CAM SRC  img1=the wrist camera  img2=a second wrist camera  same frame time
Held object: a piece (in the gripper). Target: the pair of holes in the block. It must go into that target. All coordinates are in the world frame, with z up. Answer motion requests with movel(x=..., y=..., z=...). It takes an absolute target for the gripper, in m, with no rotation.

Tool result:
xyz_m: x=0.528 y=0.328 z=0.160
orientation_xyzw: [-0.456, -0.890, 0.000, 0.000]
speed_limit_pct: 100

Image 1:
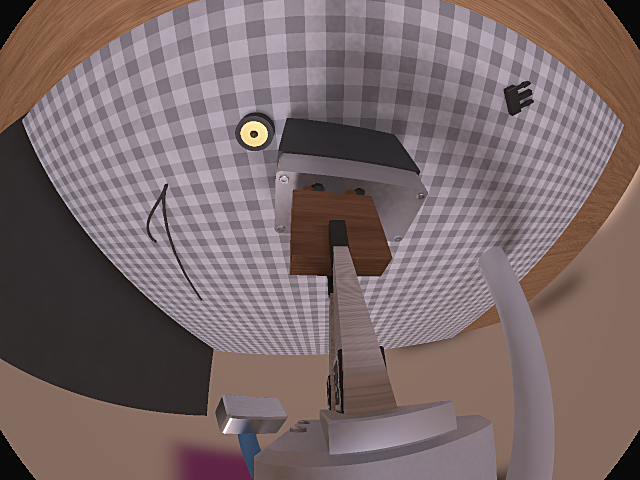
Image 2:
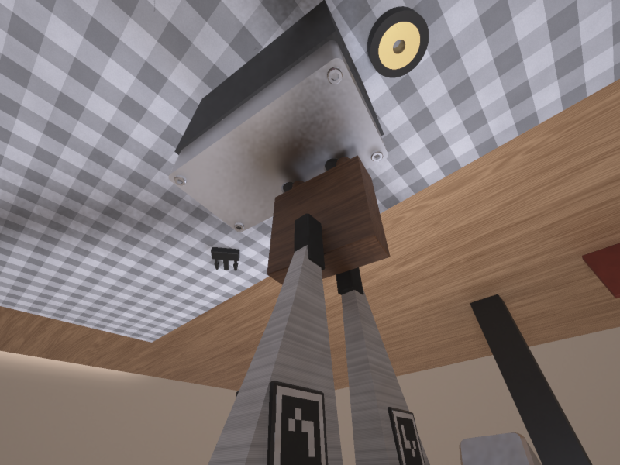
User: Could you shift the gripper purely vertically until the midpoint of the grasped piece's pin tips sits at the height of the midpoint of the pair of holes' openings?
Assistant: movel(x=0.528, y=0.328, z=0.159)
